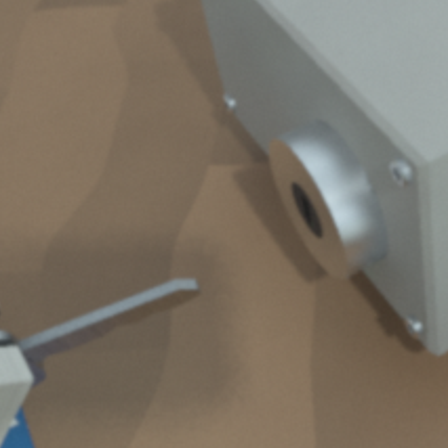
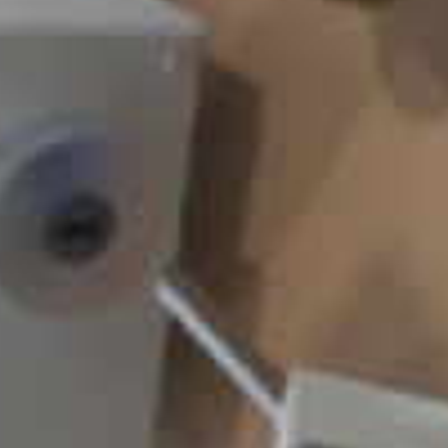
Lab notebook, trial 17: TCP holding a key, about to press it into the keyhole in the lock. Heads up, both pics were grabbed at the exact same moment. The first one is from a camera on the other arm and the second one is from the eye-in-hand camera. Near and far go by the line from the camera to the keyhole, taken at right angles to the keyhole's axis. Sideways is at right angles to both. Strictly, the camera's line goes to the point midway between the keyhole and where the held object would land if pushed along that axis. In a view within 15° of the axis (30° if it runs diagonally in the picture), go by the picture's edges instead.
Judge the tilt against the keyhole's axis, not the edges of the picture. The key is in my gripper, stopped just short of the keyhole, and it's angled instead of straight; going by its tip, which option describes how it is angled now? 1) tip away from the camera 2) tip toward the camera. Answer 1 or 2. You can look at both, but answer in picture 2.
2
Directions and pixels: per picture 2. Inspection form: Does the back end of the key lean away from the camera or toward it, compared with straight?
The back end leans 18.6° away from the camera.
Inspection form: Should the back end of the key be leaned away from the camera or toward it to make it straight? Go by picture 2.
The back end should be leaned 18.6° toward the camera.
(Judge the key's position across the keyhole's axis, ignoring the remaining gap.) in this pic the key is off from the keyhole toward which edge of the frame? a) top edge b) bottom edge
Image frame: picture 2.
a
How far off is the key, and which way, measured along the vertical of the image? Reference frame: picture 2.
3.8 mm toward the top
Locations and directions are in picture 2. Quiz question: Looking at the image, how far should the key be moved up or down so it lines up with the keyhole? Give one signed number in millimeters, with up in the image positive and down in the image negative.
-3.8 mm
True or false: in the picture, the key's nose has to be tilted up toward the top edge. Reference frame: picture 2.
False
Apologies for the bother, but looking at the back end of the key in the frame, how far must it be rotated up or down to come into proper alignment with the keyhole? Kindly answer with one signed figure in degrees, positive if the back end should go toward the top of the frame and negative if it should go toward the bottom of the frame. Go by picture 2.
+4.2°
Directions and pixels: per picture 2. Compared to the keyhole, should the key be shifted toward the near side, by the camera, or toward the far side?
Toward the far side, 3.7 mm.
